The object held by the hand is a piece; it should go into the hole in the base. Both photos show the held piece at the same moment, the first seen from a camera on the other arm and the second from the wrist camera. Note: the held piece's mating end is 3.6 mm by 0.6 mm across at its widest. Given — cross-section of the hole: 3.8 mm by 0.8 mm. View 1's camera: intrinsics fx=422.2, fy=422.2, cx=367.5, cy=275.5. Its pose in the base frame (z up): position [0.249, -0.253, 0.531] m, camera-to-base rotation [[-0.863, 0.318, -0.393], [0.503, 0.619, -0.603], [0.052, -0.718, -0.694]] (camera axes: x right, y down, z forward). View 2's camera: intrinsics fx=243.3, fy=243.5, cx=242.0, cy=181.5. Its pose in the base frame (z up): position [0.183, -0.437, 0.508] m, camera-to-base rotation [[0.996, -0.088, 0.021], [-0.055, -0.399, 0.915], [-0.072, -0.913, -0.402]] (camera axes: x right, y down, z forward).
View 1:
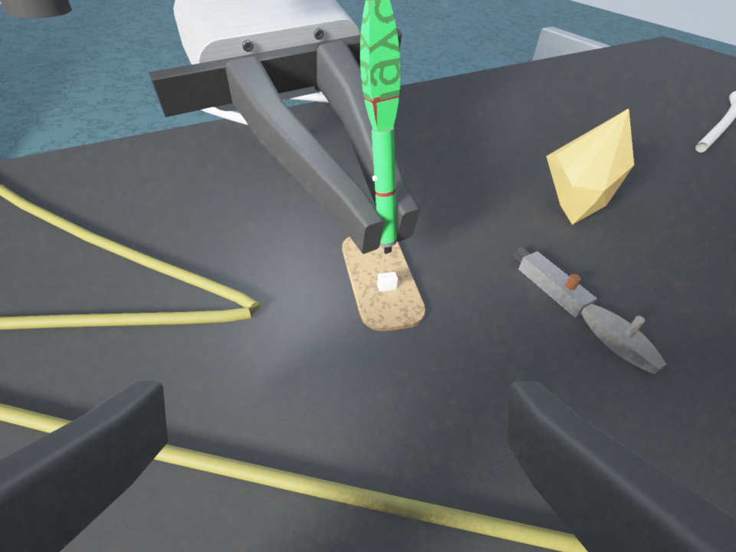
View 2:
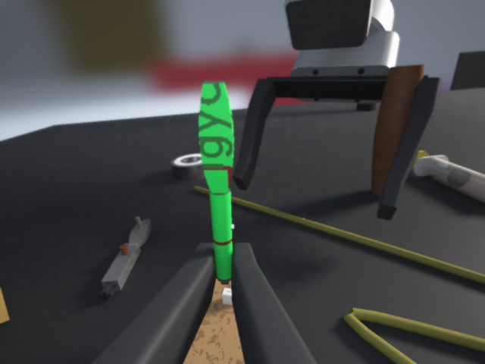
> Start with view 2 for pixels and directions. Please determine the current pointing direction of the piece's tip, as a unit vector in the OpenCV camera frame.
[0.00, 0.86, 0.51]

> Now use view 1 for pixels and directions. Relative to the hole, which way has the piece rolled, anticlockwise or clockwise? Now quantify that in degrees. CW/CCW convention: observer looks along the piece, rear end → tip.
Hard to tell from this view: probably between 4° clockwise and 30° anticlockwise. A closer look or another angle would help.

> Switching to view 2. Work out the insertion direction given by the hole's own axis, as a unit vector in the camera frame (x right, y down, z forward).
[0.07, 0.91, 0.40]

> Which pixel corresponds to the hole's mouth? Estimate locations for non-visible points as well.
(230, 291)

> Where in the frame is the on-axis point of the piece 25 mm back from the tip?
(222, 243)

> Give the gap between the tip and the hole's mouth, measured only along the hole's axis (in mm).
8.9

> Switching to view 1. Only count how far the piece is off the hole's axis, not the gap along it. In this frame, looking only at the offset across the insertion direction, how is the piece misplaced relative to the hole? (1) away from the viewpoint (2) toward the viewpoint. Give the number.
1

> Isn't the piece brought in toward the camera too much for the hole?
No

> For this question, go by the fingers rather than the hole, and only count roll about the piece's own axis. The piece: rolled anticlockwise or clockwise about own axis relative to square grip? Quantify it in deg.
Unclear from this view: probably between 23° clockwise and 11° anticlockwise. A closer look or another angle would help.

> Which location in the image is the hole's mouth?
(388, 275)

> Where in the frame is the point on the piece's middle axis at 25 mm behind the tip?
(385, 197)

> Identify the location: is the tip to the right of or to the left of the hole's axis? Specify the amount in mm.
1.0 mm left

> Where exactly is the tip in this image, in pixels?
(388, 253)

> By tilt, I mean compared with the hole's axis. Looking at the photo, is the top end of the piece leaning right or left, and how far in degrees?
Left, 7°

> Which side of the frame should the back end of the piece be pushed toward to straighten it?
Right

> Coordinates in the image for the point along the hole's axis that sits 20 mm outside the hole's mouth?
(392, 237)

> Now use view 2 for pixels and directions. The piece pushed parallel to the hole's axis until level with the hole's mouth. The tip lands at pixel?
(227, 298)

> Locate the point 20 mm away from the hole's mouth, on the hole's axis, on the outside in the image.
(225, 258)

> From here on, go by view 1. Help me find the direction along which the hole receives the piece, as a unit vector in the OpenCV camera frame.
[-0.05, 0.72, 0.69]

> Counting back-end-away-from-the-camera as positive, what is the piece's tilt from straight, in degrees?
3 degrees

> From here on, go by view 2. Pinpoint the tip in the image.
(225, 284)

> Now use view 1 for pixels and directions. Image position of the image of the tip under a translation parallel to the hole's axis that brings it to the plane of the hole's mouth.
(386, 269)
